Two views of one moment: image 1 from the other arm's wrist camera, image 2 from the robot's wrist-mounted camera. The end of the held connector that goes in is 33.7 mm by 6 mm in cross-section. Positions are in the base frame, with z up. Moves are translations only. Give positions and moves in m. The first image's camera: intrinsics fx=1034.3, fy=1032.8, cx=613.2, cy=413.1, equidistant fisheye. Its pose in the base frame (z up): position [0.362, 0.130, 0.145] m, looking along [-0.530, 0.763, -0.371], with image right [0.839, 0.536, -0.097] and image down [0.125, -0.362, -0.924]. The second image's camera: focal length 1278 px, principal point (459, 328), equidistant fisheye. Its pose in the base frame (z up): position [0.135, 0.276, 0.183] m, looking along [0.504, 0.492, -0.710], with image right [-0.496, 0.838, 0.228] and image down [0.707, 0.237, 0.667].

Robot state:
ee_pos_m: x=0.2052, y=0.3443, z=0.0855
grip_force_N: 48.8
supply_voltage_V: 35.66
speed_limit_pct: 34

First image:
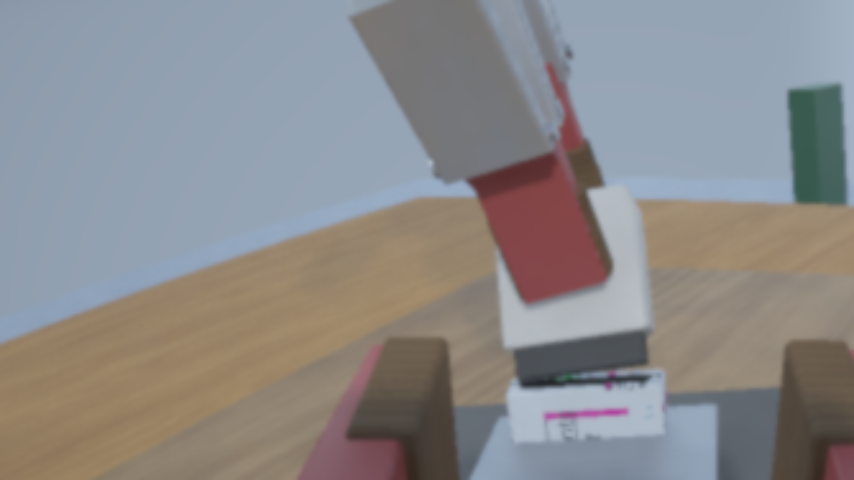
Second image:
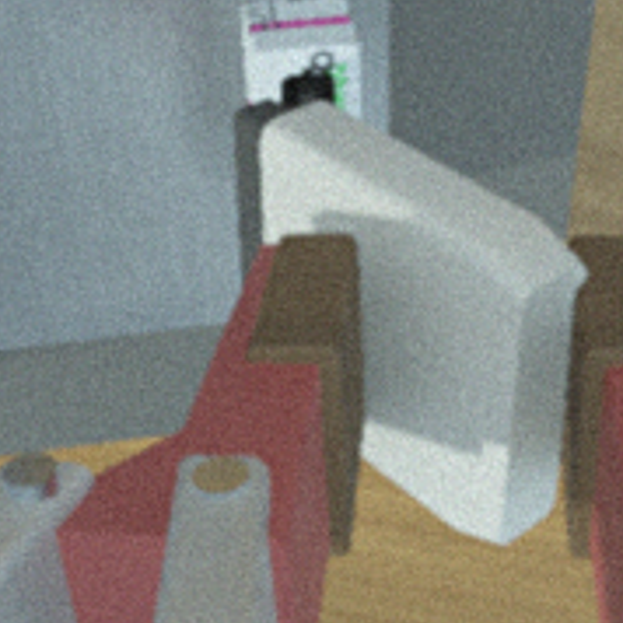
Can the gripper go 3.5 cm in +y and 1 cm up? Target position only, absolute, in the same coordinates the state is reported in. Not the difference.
x=0.2052, y=0.3793, z=0.0955
